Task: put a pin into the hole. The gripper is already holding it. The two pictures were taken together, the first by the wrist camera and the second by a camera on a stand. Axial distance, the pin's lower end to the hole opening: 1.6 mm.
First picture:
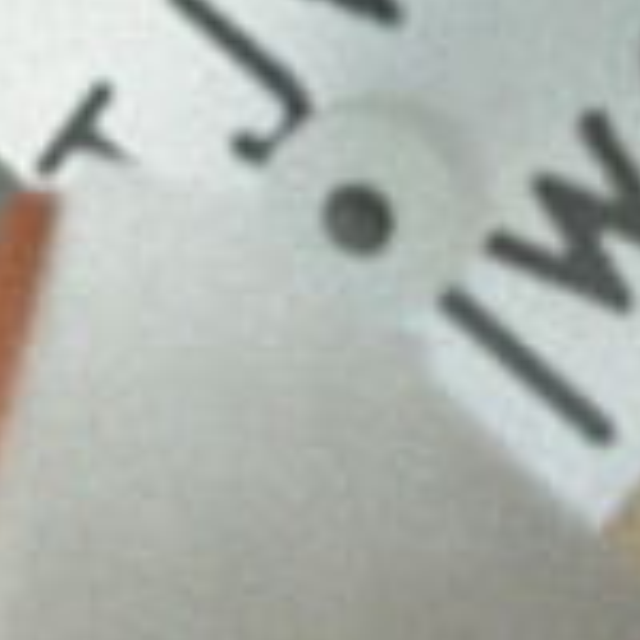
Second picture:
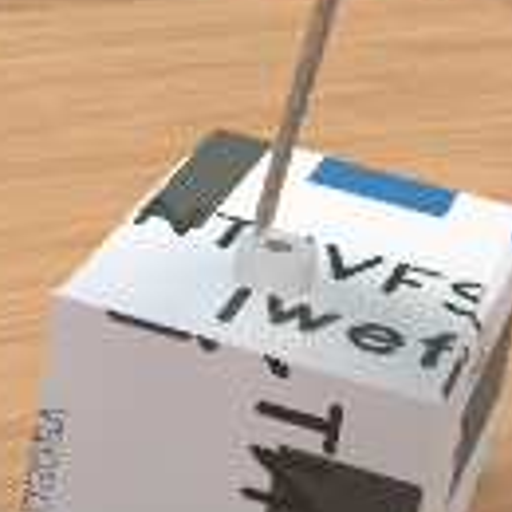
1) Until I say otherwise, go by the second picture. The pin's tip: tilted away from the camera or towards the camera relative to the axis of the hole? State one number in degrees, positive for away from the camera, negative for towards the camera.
-3
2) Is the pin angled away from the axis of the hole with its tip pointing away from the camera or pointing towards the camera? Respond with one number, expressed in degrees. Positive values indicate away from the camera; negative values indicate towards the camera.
-3
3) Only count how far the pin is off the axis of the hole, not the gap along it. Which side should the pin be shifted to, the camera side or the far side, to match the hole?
The far side, 4.5 mm.
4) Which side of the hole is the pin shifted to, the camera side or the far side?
The camera side, 4.5 mm.
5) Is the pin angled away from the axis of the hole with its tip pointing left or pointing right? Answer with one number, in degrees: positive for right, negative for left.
-6
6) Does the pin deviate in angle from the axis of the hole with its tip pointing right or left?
Left
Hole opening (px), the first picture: (358, 219)
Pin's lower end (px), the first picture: (430, 343)
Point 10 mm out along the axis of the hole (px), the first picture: (262, 293)
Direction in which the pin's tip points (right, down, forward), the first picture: [0.44, -0.02, 0.90]
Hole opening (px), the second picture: (278, 246)
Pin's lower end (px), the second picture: (255, 246)
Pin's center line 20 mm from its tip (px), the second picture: (312, 51)
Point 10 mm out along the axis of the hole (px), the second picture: (295, 151)
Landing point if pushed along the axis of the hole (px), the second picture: (252, 261)
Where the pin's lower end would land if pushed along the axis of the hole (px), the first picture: (443, 331)
